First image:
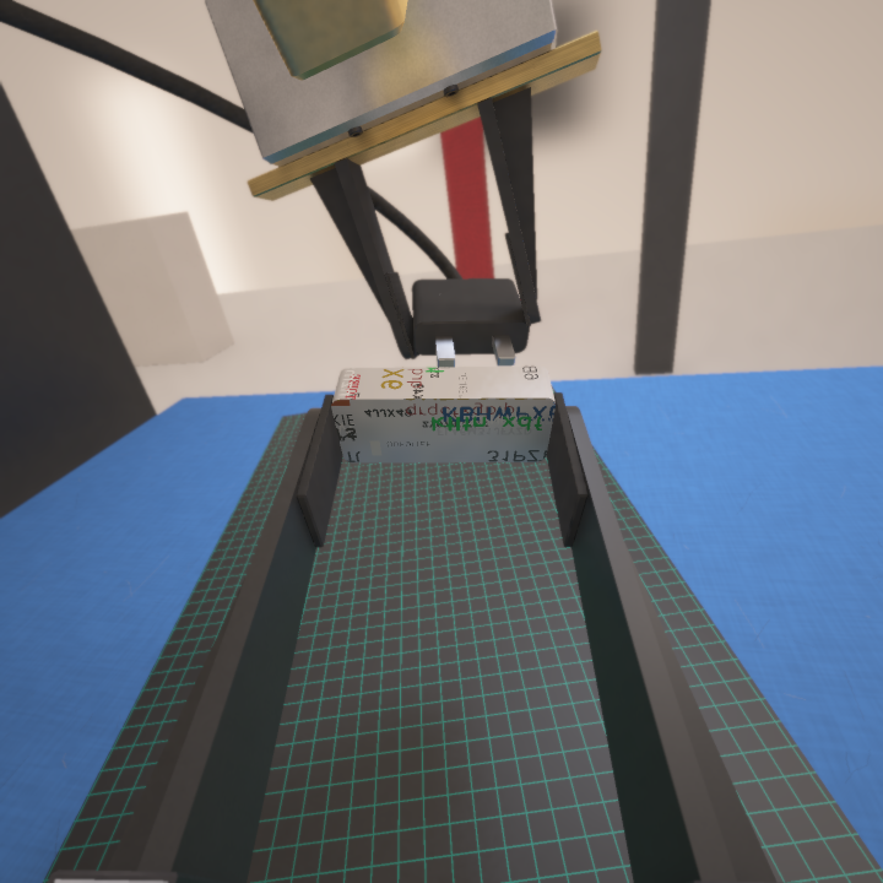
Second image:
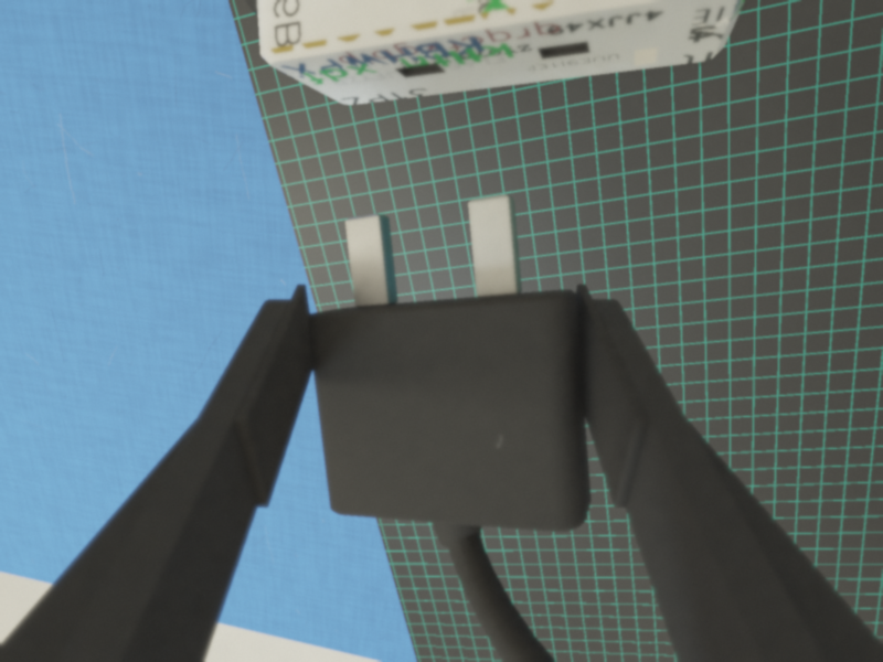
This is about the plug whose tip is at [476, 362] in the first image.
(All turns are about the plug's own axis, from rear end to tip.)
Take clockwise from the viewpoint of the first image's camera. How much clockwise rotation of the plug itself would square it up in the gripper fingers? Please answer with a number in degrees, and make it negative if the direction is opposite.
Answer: -21.1
